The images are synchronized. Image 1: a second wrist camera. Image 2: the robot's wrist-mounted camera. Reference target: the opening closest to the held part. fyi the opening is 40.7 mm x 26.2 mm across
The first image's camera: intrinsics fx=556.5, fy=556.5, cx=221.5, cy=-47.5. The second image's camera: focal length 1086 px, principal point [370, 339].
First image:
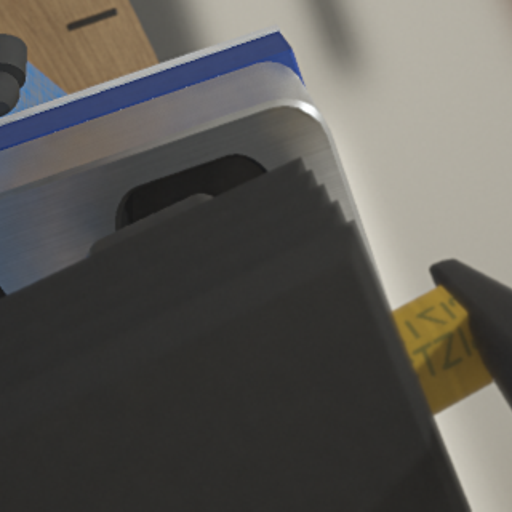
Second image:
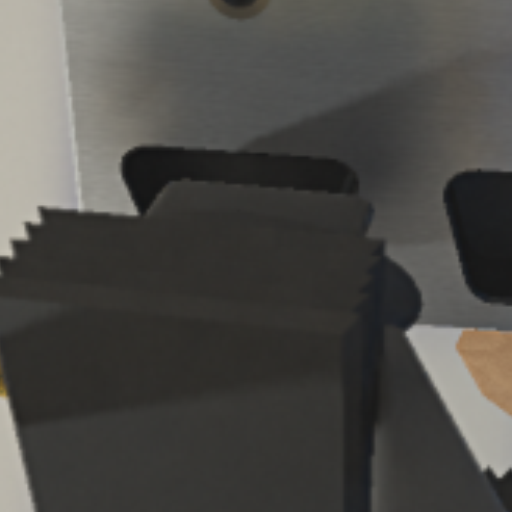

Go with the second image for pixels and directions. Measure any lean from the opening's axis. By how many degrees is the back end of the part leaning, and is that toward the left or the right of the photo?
7.9°, toward the left.
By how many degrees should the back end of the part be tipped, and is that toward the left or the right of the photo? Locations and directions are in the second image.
7.9°, toward the right.
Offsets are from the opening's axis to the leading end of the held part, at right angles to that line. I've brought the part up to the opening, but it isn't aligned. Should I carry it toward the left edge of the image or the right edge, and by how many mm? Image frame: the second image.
The left edge, 6 mm
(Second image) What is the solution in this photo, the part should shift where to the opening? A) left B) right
A
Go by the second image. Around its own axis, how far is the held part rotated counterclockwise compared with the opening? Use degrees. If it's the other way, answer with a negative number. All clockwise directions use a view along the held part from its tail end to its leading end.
+3.2
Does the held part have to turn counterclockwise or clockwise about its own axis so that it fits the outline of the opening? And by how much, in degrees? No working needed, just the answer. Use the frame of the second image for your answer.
Clockwise, 3.2°
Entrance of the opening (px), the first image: [205, 239]
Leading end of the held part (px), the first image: [170, 271]
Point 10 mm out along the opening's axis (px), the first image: [204, 268]
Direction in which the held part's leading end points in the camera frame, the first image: [-0.13, 0.04, 0.99]
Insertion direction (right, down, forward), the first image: [0.00, 0.00, 1.00]
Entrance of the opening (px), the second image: [240, 221]
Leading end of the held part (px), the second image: [272, 241]
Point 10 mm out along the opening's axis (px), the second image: [232, 250]
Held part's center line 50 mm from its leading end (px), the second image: [185, 418]
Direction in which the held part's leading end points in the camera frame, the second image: [0.17, -0.57, 0.80]
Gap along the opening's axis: 7 mm
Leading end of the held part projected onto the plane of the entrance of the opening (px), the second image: [276, 223]
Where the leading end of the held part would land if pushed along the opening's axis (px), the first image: [173, 251]
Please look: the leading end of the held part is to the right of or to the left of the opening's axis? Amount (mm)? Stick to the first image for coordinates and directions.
Left, 6 mm
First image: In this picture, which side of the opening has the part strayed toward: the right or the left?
It has strayed toward the left.
